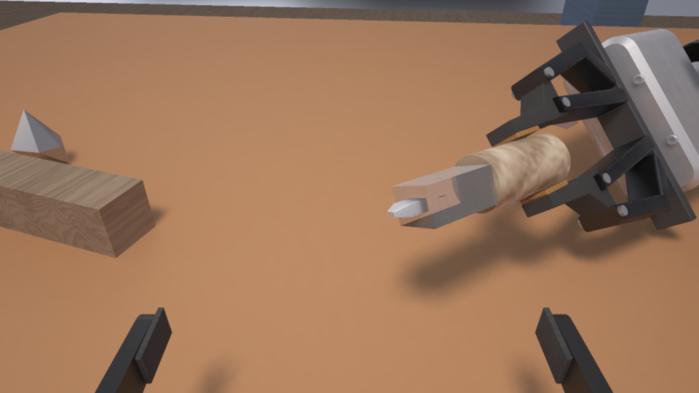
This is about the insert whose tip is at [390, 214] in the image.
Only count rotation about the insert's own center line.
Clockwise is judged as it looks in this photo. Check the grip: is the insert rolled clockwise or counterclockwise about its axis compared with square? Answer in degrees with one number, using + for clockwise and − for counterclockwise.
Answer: 19.3
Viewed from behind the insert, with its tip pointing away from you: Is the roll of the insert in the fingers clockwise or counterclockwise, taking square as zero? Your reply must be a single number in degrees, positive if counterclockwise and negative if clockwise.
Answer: 19.3
